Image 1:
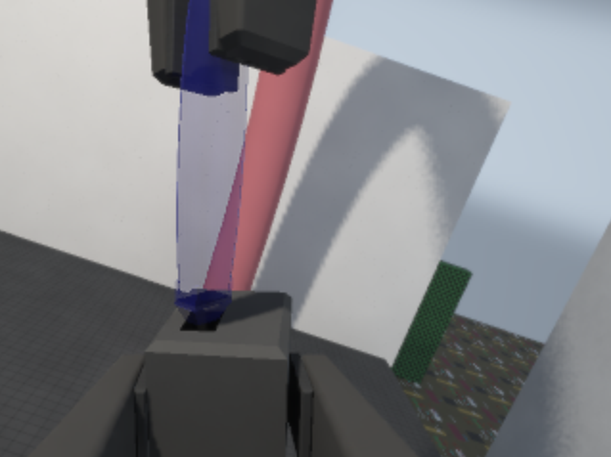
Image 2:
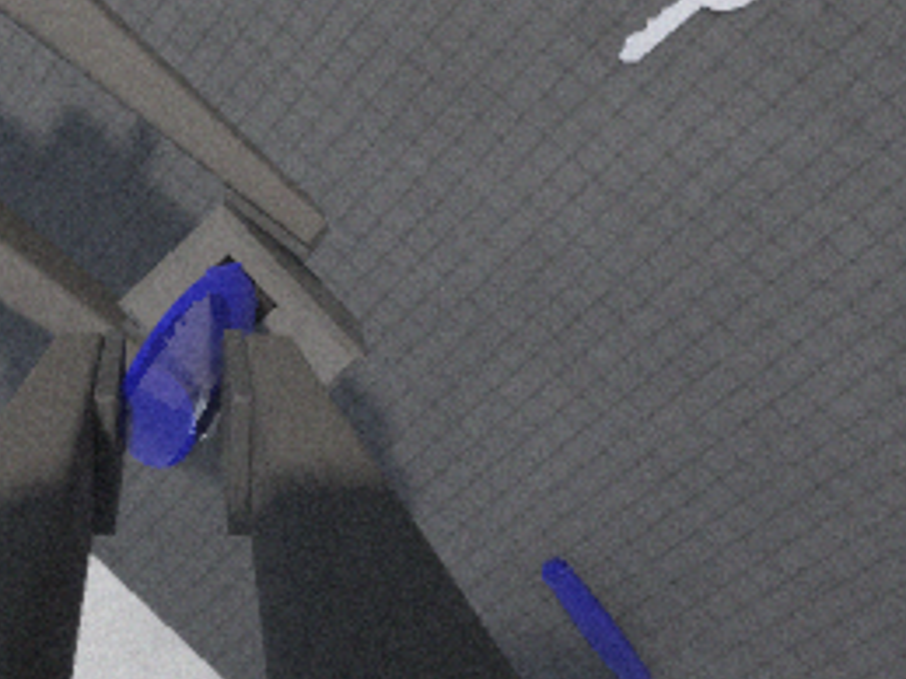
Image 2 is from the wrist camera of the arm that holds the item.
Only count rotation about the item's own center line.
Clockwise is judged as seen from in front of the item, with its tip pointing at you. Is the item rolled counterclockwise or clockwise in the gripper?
clockwise
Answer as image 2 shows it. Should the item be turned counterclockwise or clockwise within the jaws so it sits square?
clockwise
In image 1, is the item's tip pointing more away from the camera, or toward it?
away
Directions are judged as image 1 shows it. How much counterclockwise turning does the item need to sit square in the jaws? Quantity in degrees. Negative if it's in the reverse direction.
-13
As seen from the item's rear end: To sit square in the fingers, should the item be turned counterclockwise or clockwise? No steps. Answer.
clockwise
